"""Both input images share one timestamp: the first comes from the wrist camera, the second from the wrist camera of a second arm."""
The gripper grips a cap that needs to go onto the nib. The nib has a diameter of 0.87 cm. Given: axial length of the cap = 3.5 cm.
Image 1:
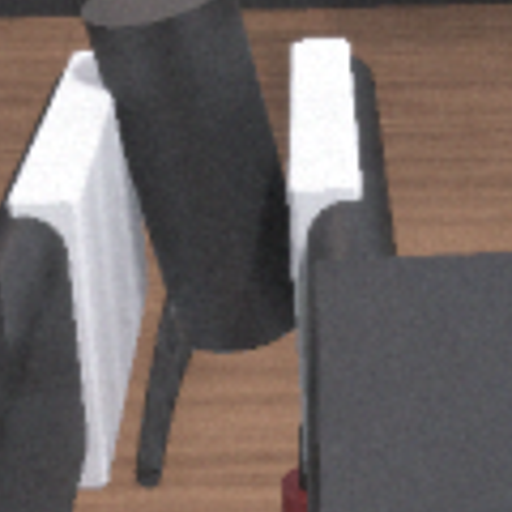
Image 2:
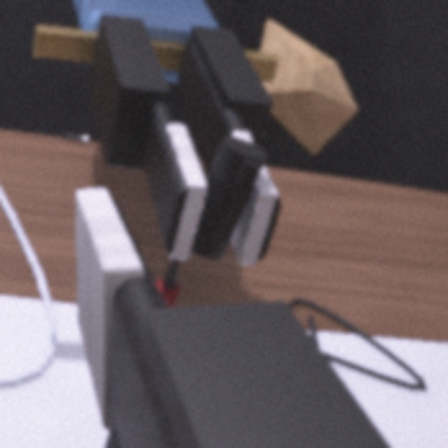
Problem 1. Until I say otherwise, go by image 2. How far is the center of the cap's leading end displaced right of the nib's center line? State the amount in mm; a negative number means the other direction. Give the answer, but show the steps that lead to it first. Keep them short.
Bottom at x=202, y=247, nib at x=176, y=258
Gap along the axis ≈ 6.7 mm
Pushed straight on, it lands at x=197, y=265
Its miss has a component of 22.2 px right
Scale that way ≈ 3.19 px/mm
Offset = 22.2 / 3.19 = 7.0 mm
Answer: 7.0

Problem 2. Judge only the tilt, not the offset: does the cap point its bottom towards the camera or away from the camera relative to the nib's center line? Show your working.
Bottom at x=202, y=247
30 mm back along its center line: x=239, y=162
If it were straight, that would be at x=225, y=164
The difference has a component of 7.3 px away from the camera
At about 1.6 px/mm, that's 7.3 / 1.6 = 4.6 mm
Its back end leans asin(4.6 / 30) = 9° that way, so its bottom points towards the camera
Answer: Towards

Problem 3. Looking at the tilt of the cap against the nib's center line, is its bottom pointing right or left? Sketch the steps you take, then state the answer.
Bottom at x=202, y=247
30 mm back along its center line: x=239, y=162
If it were straight, that would be at x=225, y=164
The difference has a component of 13.1 px right
At about 3.4 px/mm, that's 13.1 / 3.4 = 3.9 mm
Its back end leans asin(3.9 / 30) = 7° that way, so its bottom points left
Answer: Left
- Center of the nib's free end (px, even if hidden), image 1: x=314, y=385
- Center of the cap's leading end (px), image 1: x=246, y=313
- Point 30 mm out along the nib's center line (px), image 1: x=297, y=98
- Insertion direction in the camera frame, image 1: [0.05, 0.95, 0.30]
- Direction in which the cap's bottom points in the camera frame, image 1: [0.22, 0.90, 0.39]
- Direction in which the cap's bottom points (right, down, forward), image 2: [-0.27, 0.86, 0.44]
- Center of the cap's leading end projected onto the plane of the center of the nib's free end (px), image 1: x=251, y=373

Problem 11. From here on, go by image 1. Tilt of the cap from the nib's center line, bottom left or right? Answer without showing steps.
Right

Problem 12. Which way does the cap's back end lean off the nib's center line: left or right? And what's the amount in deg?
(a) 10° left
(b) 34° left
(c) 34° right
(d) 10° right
a

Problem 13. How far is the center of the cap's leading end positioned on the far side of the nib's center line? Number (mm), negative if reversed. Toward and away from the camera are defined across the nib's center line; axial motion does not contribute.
3.3
